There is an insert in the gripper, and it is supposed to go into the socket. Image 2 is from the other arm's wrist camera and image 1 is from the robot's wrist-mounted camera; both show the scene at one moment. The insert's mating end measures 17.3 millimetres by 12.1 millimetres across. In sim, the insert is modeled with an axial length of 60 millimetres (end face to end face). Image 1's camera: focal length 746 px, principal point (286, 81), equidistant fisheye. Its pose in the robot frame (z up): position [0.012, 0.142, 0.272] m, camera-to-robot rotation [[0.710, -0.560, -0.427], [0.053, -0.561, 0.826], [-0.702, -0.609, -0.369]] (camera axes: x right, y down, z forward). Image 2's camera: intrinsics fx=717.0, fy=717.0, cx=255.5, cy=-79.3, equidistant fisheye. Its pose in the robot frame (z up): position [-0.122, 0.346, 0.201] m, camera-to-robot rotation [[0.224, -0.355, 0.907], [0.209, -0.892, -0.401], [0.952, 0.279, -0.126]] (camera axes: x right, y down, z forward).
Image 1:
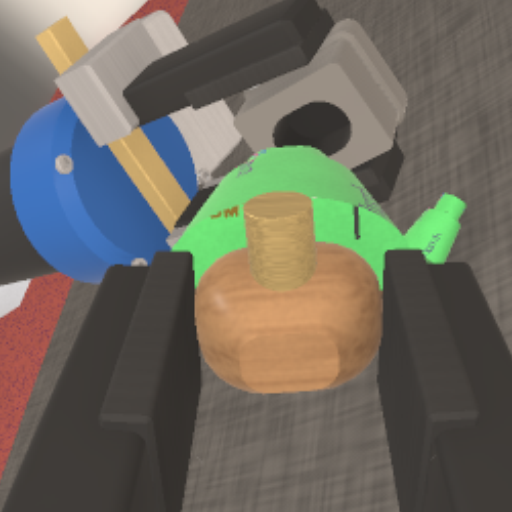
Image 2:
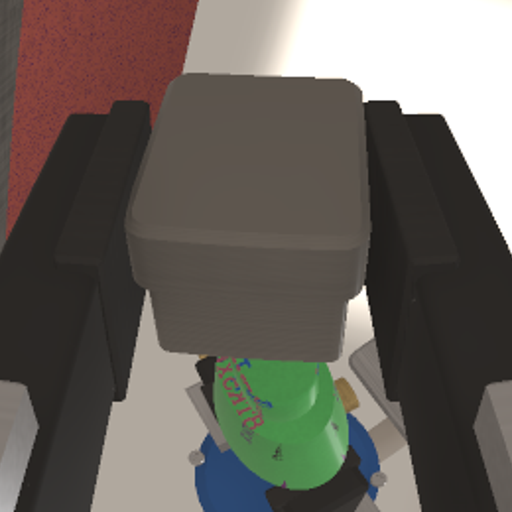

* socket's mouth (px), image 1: (311, 133)
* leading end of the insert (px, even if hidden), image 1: (287, 175)
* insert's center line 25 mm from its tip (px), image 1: (288, 232)
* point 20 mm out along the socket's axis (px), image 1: (292, 183)
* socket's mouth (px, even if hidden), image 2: (258, 276)
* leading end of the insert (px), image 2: (271, 355)
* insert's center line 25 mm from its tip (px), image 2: (277, 395)
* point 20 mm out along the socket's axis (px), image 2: (259, 356)
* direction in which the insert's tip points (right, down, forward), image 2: [-0.06, -0.80, -0.60]
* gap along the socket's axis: 20 mm
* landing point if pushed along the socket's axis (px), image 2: (271, 276)
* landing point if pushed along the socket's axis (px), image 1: (307, 127)

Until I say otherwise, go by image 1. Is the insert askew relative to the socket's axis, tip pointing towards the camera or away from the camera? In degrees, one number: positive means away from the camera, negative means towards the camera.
14

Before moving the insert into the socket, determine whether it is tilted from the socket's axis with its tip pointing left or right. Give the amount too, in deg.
8° left

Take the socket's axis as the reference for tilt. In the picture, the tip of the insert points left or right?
left

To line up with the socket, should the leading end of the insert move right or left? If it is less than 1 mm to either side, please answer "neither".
right

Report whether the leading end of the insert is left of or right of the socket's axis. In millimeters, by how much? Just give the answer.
1 mm left

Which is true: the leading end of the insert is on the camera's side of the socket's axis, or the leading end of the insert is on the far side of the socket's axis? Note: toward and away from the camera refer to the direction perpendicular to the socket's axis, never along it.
camera's side

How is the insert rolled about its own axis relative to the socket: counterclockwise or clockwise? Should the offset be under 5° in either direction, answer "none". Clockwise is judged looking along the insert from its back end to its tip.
clockwise

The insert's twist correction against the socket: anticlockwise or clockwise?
The twist correction is anticlockwise.

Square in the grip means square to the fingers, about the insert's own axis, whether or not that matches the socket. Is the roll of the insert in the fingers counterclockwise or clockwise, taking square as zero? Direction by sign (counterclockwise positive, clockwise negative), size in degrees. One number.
4

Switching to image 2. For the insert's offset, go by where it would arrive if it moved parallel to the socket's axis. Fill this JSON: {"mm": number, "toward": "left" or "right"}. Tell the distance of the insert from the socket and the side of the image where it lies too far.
{"mm": 2, "toward": "right"}

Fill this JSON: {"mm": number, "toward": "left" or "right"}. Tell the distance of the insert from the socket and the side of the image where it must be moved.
{"mm": 2, "toward": "left"}
